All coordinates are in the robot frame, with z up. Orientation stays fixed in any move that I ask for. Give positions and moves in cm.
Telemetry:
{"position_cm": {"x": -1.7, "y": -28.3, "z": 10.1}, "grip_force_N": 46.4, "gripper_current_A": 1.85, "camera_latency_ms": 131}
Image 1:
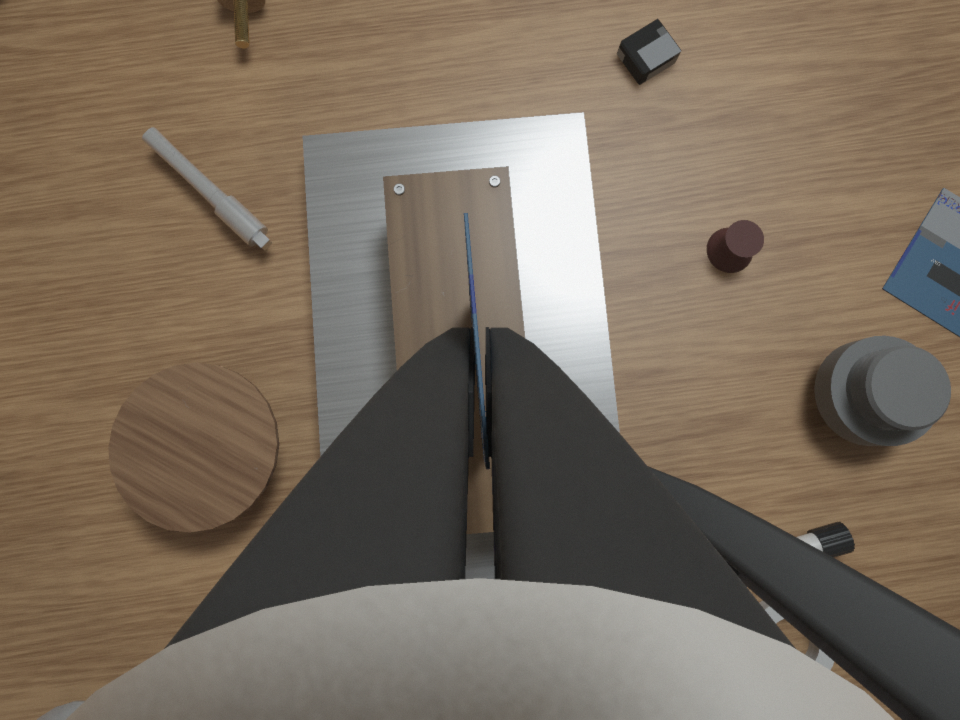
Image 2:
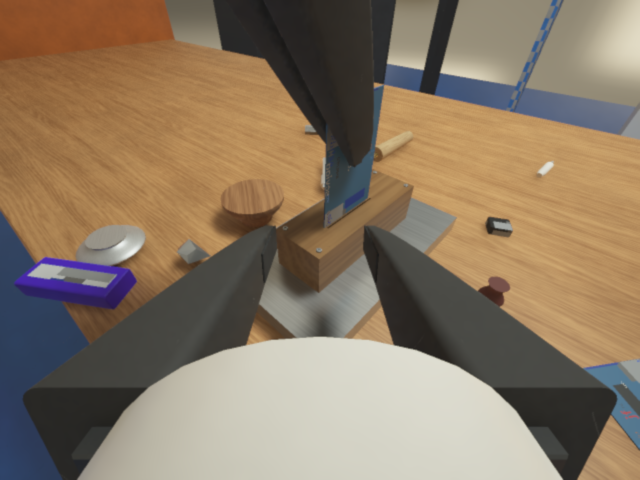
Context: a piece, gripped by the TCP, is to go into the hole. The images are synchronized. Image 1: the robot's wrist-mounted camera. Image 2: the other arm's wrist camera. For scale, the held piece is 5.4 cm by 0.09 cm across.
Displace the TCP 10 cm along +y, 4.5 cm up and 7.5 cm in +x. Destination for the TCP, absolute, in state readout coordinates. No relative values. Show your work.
Now at {"x": -1.7, "y": -28.3, "z": 10.1}
Move by {"x": 7.5, "y": 10.0, "z": 4.5}
x: -1.7 + 7.5 = 5.8
y: -28.3 + 10.0 = -18.3
z: 10.1 + 4.5 = 14.6
So: {"x": 5.8, "y": -18.3, "z": 14.6}
